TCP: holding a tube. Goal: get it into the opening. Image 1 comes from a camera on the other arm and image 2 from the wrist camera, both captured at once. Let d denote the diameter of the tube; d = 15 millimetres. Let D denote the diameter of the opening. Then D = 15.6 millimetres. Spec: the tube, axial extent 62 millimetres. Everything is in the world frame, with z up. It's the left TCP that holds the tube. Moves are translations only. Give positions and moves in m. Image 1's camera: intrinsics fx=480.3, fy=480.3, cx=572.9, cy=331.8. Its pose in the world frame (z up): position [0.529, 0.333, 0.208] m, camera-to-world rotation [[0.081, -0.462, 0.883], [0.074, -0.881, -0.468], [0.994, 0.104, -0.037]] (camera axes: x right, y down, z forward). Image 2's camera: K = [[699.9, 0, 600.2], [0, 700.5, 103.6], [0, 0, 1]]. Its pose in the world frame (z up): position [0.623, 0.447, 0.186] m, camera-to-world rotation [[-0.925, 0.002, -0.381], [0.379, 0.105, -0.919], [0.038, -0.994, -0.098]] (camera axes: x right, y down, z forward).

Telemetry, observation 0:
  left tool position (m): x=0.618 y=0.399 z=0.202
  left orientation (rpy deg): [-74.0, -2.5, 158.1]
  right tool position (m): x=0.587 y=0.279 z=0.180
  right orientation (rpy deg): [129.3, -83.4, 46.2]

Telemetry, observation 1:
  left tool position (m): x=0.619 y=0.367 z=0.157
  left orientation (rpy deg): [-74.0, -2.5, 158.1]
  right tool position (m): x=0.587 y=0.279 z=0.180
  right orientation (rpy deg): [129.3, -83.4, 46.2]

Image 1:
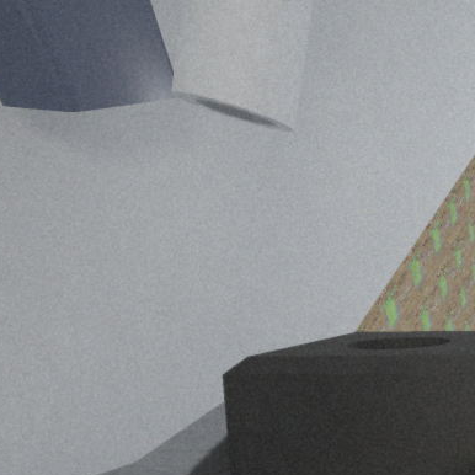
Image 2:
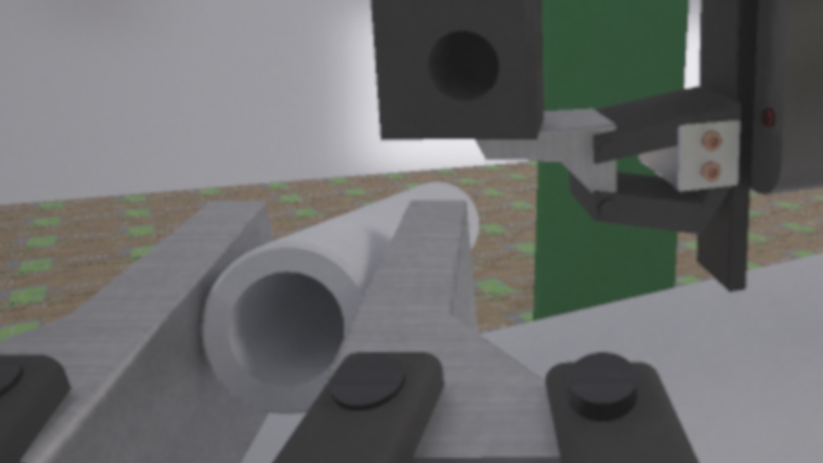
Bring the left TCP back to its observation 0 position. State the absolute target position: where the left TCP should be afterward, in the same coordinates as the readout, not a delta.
x=0.618 y=0.399 z=0.202

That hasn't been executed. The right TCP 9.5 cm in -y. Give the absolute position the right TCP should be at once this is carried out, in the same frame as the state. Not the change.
x=0.587 y=0.184 z=0.180
